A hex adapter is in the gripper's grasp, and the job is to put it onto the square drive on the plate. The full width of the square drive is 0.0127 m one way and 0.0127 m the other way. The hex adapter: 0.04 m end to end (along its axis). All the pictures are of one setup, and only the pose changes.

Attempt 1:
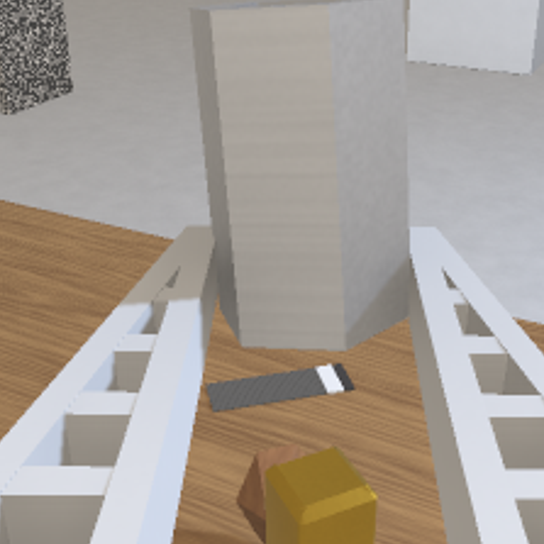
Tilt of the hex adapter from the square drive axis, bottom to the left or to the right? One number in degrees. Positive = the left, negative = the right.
-4
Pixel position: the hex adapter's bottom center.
[313, 314]

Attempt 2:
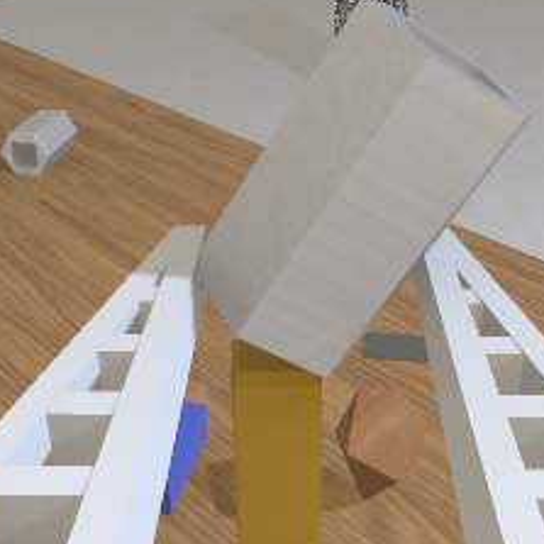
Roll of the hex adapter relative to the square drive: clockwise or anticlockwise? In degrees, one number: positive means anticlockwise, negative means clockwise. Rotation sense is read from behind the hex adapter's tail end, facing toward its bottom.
3
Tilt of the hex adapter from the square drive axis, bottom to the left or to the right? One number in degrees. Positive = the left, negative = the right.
32
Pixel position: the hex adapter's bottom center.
[274, 309]

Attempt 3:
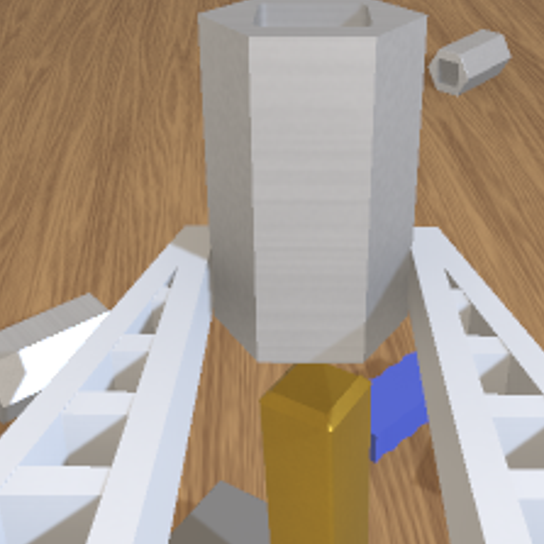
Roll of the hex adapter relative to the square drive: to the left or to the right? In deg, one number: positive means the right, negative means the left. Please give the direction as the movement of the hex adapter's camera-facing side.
32
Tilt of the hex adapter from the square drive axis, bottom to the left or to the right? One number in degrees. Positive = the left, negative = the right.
2
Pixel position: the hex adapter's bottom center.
[310, 317]

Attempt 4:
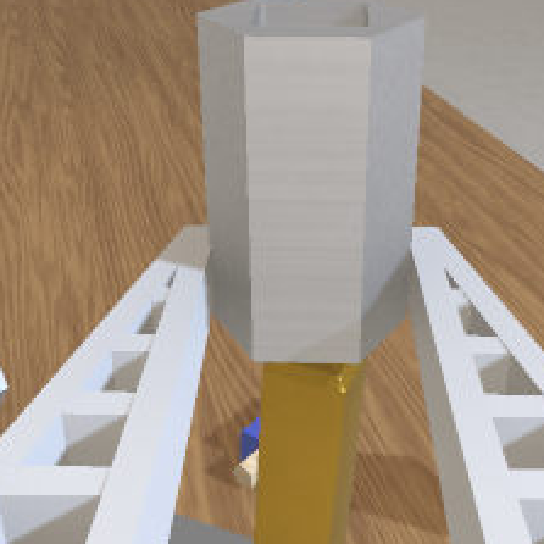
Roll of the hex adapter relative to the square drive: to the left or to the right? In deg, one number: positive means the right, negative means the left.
18
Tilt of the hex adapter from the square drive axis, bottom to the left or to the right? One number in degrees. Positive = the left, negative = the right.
-4
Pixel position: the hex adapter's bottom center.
[309, 317]

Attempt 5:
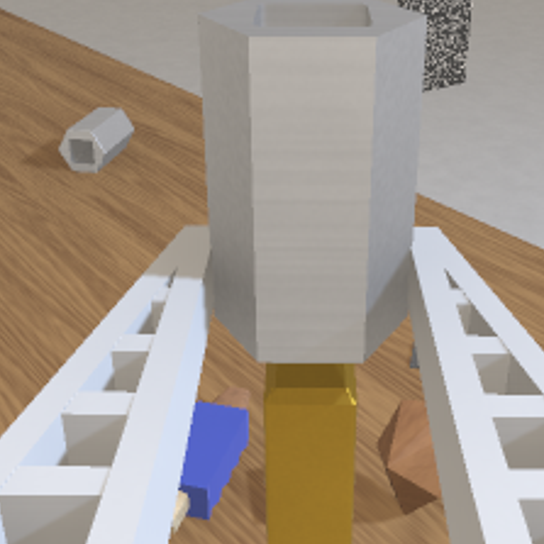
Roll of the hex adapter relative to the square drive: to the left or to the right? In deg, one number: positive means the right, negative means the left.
0
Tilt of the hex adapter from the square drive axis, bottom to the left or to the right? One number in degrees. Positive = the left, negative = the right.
0
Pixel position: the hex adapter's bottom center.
[310, 317]

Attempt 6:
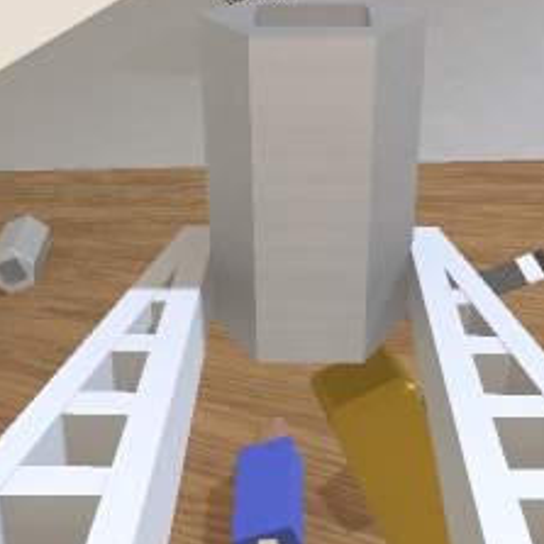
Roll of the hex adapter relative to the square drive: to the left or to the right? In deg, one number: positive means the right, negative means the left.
-15
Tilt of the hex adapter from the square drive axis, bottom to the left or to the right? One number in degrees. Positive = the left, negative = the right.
21
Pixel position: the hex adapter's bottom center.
[310, 317]

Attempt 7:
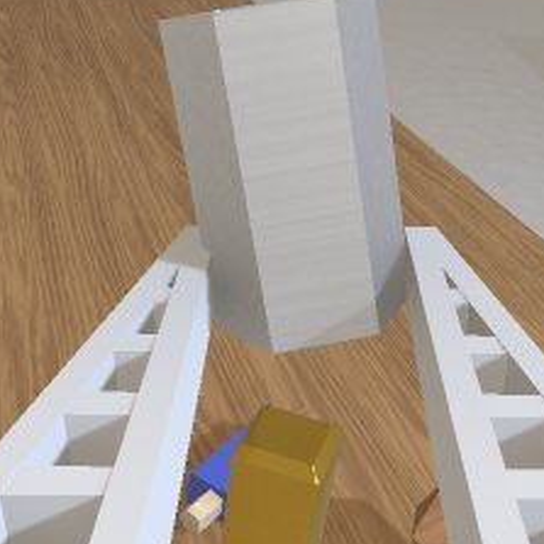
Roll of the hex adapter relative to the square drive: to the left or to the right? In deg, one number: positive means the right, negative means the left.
24
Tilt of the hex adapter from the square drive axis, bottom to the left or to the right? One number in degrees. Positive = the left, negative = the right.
-17
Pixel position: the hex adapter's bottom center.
[315, 313]

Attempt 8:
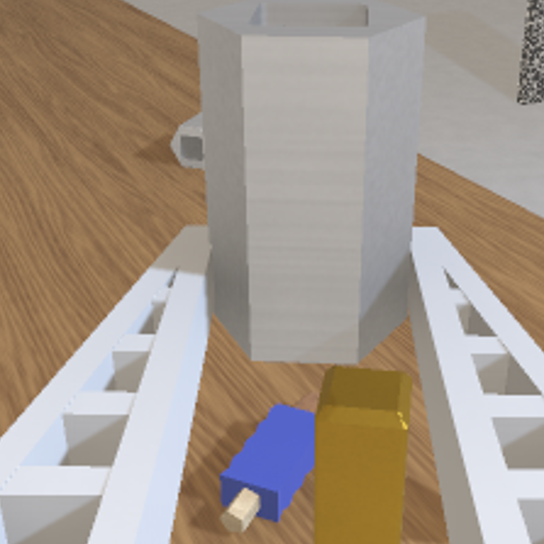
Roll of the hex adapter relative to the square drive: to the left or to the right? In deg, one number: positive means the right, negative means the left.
5
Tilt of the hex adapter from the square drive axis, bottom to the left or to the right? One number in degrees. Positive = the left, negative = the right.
0
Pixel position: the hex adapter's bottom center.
[309, 317]
